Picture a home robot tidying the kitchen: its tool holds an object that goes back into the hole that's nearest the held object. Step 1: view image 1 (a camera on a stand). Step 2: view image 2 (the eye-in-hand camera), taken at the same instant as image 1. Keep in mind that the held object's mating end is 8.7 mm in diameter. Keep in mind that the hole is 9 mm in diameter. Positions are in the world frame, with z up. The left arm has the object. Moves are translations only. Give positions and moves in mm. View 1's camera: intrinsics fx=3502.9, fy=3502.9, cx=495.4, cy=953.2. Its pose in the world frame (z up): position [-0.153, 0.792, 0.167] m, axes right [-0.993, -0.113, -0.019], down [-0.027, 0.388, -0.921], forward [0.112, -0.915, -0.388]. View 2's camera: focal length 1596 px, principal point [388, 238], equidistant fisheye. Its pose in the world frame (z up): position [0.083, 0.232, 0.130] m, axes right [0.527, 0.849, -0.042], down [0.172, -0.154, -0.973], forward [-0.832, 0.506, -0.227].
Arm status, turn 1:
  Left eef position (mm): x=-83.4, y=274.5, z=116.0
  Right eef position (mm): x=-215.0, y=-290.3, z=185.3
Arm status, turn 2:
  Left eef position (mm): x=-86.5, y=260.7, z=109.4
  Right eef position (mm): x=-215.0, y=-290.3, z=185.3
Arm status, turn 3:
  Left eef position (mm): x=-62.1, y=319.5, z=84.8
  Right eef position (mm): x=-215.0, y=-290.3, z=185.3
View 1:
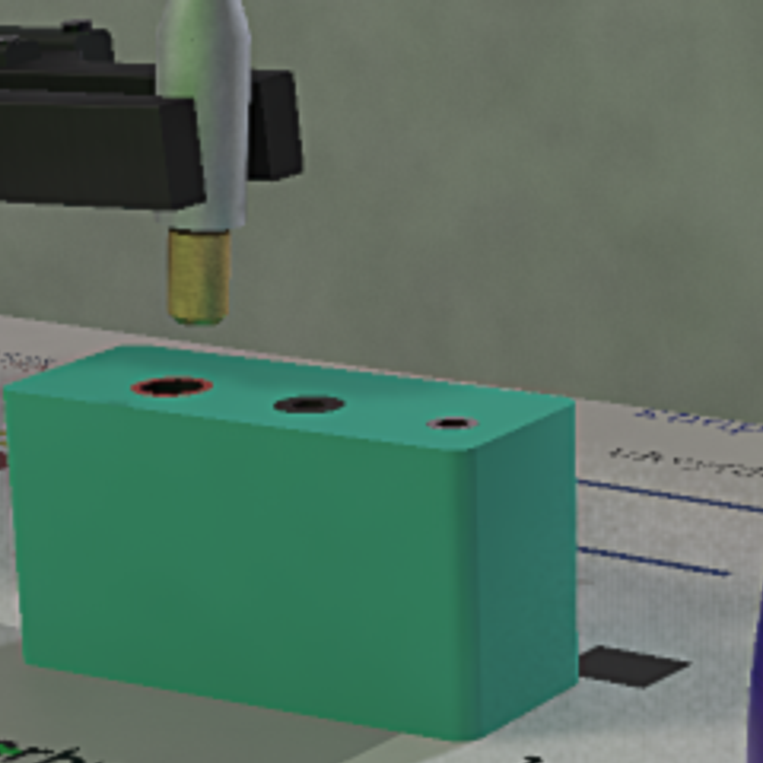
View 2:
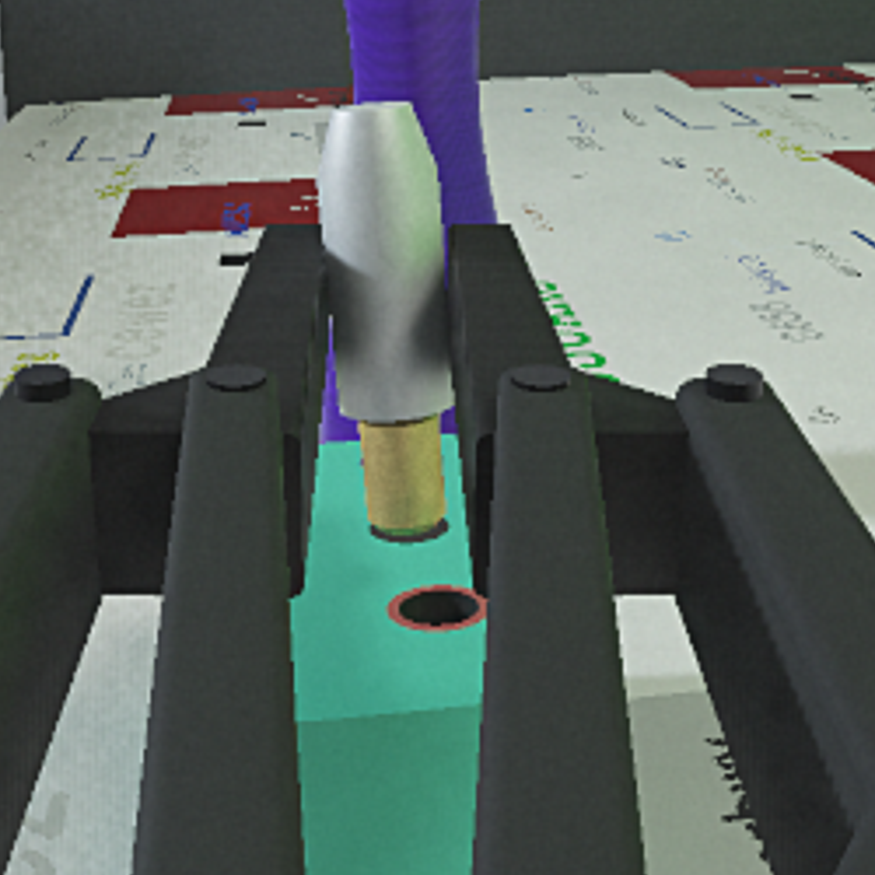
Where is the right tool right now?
x=-215.0, y=-290.3, z=185.3
